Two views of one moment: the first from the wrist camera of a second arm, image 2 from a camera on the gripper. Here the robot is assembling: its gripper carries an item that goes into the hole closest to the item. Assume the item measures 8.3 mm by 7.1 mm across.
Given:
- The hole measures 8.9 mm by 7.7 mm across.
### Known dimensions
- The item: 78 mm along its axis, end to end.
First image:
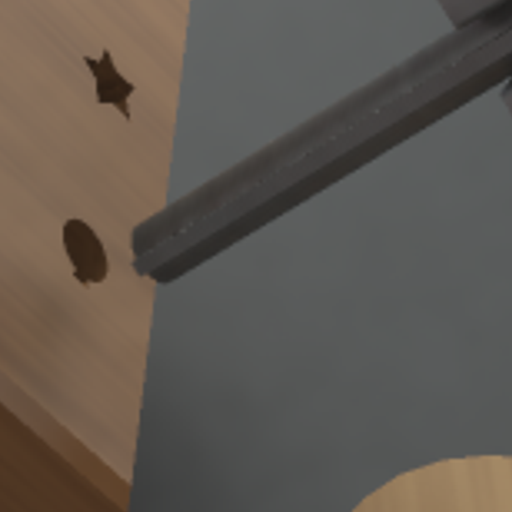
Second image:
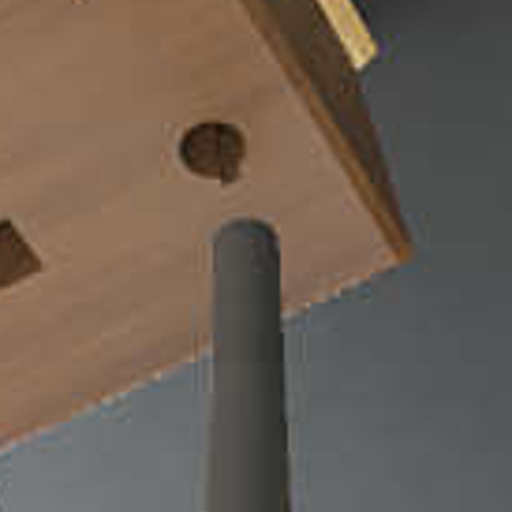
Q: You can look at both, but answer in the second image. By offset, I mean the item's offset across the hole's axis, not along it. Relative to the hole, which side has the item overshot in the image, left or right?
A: Right
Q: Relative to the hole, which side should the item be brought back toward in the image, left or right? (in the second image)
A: Left
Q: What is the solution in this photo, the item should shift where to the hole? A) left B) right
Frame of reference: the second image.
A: A
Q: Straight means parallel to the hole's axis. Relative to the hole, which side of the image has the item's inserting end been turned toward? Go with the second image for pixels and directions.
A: Right
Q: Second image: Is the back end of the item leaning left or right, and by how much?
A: Left, 3.6°
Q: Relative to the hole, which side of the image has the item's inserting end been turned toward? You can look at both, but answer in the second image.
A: Right
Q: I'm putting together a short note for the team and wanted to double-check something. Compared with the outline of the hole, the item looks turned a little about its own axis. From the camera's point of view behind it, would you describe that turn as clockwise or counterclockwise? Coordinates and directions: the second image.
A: Clockwise
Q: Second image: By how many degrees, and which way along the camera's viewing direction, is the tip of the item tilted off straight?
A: 2.9° toward the camera
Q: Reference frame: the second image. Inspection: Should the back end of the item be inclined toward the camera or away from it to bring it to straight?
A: The back end should be inclined 2.9° toward the camera.
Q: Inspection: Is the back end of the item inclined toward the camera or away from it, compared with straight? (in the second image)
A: The back end is inclined 2.9° away from the camera.
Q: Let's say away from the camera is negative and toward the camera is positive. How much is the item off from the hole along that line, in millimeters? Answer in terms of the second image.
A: -6 mm
